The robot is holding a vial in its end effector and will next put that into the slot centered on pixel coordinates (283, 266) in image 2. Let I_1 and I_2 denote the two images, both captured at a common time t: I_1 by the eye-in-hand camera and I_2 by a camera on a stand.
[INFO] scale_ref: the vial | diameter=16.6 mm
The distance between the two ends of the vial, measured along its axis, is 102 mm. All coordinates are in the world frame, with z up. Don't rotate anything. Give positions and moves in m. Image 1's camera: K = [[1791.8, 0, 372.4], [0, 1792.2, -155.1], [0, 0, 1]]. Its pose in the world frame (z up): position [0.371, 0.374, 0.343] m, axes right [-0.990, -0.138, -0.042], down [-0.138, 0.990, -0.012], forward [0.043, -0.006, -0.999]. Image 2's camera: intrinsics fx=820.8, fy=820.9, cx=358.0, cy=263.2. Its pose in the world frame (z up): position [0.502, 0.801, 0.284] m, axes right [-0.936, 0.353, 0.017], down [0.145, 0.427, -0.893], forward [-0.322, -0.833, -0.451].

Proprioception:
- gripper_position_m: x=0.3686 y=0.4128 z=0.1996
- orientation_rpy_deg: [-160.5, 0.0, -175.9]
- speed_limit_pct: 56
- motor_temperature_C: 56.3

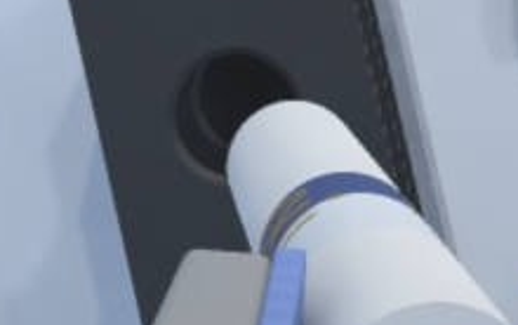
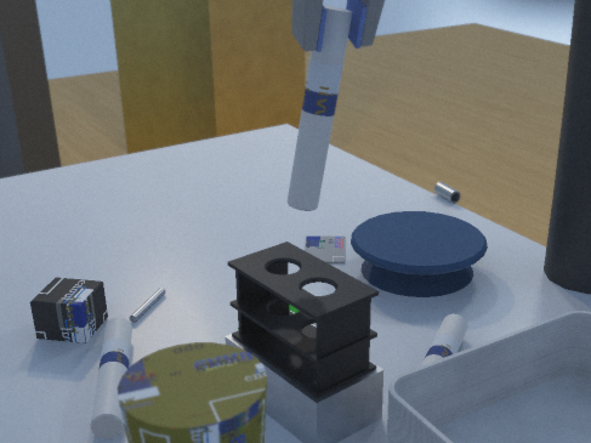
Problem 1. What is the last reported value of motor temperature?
56.3 C
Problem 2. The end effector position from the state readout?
x=0.3686 y=0.4128 z=0.1996
